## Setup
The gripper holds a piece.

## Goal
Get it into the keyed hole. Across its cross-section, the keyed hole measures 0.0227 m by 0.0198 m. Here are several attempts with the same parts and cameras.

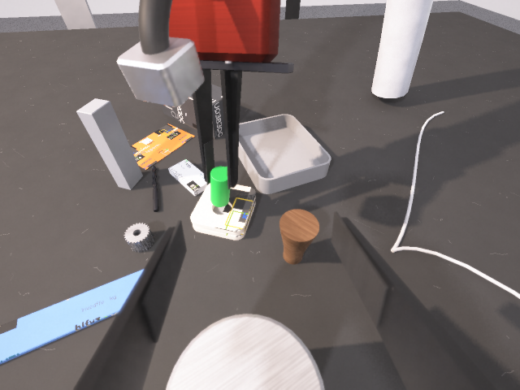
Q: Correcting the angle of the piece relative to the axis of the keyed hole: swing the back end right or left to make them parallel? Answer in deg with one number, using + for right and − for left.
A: -7
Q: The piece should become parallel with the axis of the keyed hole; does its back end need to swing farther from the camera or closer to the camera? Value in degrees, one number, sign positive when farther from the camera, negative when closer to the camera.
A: 5
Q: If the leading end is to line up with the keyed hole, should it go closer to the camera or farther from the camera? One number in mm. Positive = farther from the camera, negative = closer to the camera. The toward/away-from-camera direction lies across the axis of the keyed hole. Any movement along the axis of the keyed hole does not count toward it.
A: -2.5
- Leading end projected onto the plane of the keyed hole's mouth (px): x=220, y=205

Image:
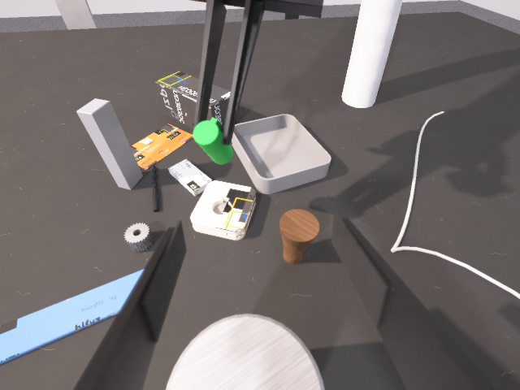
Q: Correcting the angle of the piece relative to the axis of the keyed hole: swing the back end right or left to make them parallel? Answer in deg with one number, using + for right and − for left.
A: 15
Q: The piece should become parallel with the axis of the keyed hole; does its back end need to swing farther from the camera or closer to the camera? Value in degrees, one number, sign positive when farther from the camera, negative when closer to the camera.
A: 26
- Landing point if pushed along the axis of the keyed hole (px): x=228, y=206

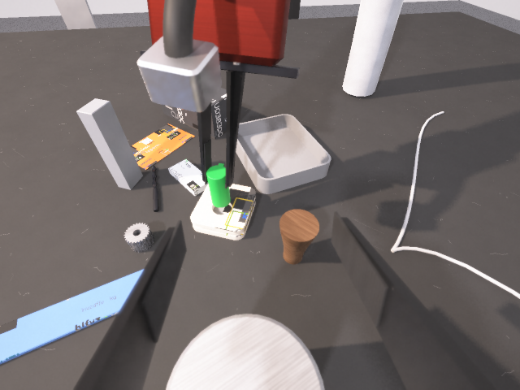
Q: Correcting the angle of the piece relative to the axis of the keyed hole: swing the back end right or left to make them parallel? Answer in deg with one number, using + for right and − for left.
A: 0
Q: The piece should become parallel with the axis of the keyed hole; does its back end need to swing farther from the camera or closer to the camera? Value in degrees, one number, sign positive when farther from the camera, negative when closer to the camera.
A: 0
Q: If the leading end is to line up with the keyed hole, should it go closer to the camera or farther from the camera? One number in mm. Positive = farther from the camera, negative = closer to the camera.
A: 0.0
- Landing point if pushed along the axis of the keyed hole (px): x=222, y=207

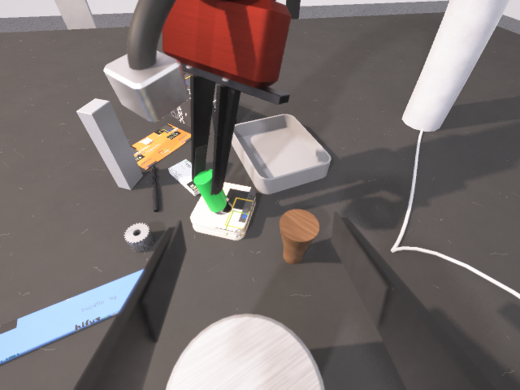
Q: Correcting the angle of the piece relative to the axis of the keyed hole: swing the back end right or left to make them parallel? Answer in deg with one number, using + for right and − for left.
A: 13
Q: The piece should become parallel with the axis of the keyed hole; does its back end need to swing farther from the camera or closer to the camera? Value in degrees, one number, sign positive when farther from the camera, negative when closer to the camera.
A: -6
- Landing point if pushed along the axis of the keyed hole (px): x=218, y=207

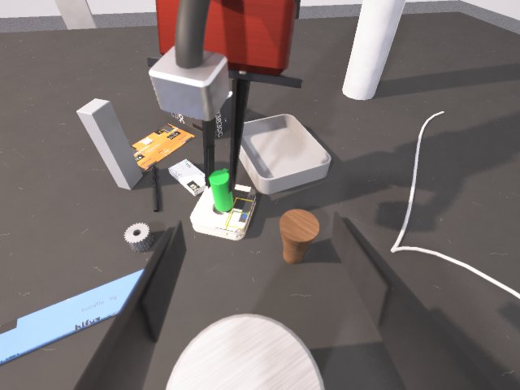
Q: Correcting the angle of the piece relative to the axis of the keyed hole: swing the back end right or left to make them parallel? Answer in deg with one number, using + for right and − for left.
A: 1
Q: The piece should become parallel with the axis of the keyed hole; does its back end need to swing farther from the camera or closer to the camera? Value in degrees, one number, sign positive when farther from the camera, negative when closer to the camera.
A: 0
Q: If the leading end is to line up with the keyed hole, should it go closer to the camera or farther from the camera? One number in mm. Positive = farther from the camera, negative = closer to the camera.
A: 1.1
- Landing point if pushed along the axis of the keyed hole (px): x=224, y=207

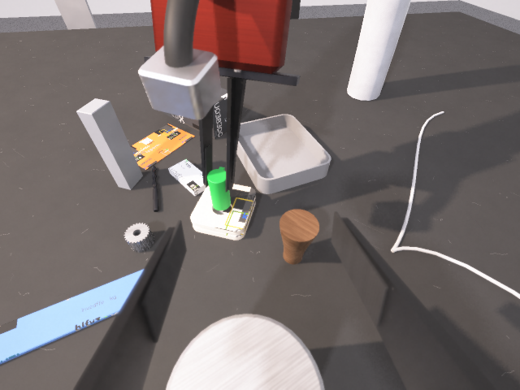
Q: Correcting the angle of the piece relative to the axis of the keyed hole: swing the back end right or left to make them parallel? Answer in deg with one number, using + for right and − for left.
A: 0
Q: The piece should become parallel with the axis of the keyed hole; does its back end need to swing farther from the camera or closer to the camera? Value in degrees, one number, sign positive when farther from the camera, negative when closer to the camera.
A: 0
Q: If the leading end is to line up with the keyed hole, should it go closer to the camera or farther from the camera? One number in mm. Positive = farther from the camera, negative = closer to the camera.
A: 0.0
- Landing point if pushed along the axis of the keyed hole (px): x=222, y=207
